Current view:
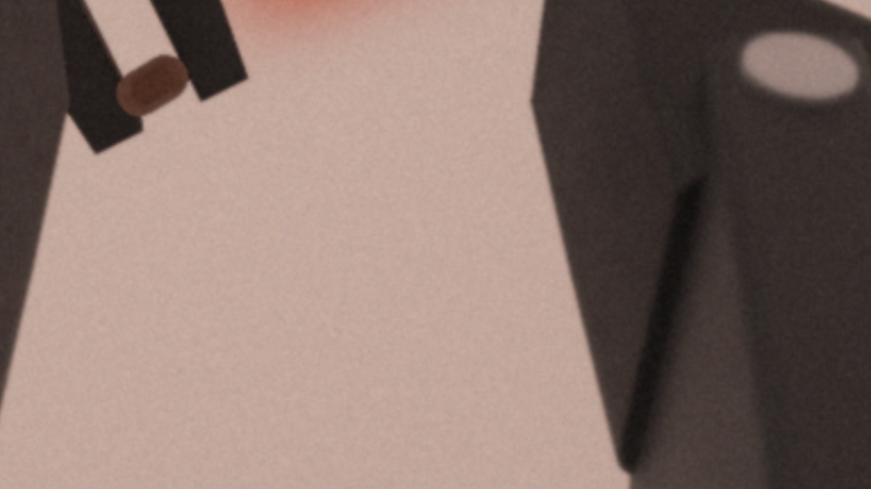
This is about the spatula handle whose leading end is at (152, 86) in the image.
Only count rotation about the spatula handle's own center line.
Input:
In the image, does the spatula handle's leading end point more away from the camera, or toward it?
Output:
Toward
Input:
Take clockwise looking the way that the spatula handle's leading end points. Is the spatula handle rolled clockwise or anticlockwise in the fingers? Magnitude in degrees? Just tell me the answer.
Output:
Clockwise, 5 degrees
